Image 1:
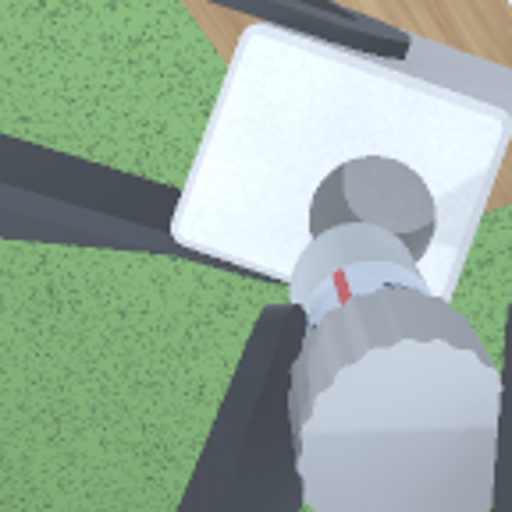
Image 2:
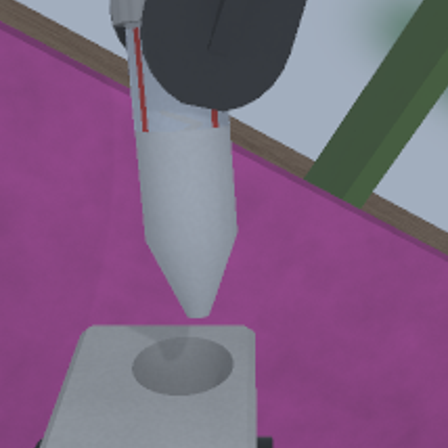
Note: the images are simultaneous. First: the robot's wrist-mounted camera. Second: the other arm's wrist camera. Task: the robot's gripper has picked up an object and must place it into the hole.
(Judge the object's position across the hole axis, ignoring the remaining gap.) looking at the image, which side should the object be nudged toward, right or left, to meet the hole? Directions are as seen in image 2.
left
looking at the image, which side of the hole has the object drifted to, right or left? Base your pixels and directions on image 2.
right
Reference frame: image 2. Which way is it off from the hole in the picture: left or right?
Right
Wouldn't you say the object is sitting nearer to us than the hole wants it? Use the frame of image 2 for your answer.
Yes
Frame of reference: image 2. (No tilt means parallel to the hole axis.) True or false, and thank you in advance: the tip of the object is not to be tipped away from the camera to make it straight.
False
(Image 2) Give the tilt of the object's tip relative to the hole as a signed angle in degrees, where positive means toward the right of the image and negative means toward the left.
+3°
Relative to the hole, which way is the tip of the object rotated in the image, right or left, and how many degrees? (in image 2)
Right, 3 degrees
